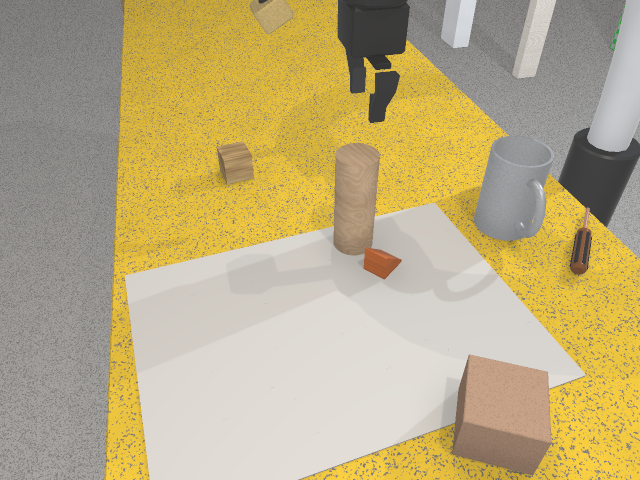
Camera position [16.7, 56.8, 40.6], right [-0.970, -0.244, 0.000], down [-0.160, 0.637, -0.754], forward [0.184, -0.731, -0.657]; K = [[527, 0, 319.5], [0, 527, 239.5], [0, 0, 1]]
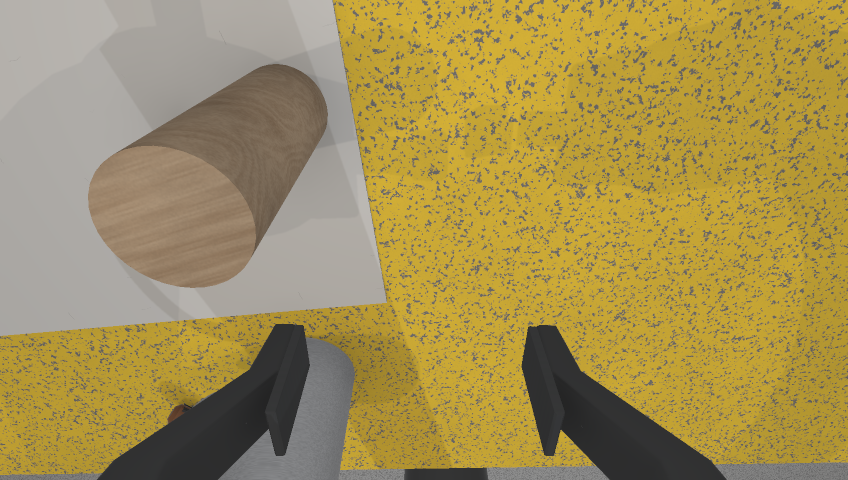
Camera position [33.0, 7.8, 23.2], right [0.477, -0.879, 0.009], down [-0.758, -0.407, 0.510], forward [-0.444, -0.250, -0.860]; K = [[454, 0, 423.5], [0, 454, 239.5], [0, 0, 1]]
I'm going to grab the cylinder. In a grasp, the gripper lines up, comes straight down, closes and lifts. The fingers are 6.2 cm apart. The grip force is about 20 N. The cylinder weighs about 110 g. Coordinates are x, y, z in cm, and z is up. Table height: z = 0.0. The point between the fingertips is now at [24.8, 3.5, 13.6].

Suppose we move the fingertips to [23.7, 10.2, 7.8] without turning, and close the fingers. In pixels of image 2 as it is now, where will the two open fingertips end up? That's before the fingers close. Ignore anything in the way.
[161, 190] and [329, 191]

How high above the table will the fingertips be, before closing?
7.8 cm

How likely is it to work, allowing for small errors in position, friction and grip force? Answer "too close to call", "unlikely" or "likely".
likely

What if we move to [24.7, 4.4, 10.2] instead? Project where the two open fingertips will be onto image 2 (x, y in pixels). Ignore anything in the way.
[302, 268] and [481, 269]

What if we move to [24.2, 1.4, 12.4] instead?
[369, 353] and [558, 354]

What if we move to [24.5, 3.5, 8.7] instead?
[331, 258] and [494, 259]

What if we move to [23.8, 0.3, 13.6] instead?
[393, 402] and [591, 402]

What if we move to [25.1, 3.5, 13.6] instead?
[311, 338] and [530, 339]

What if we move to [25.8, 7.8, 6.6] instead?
[251, 161] and [412, 163]

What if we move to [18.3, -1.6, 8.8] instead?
[381, 401] and [513, 402]

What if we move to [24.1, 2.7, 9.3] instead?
[346, 283] and [509, 284]
